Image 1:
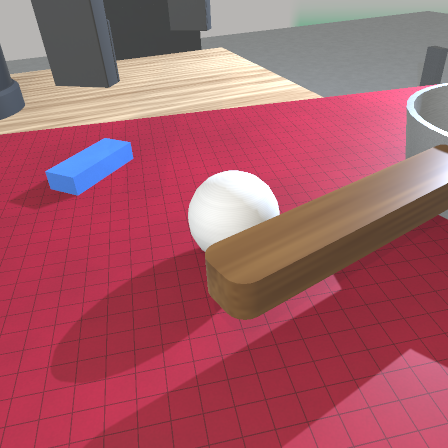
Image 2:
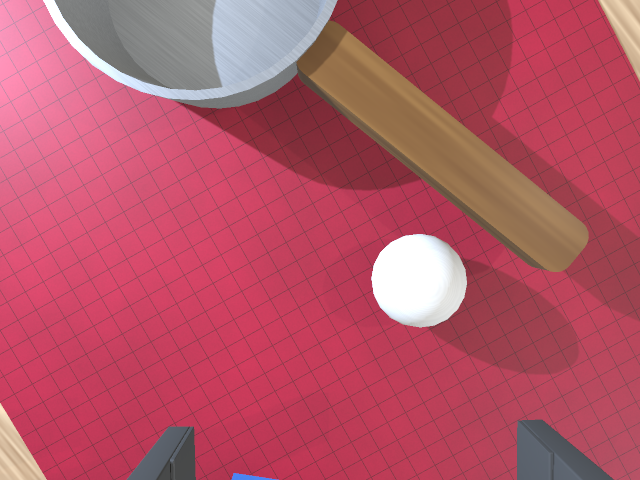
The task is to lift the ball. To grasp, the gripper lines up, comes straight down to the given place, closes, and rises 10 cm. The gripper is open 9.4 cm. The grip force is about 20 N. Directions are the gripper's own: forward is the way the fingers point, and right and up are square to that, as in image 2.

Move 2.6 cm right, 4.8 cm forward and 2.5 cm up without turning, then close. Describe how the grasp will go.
It slips out of the fingers as they lift.

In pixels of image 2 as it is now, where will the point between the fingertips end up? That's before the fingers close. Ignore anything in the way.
(411, 330)

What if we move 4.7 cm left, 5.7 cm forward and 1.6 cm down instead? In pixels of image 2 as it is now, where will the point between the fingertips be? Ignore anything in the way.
(232, 426)

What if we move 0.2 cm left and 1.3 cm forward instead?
(346, 435)
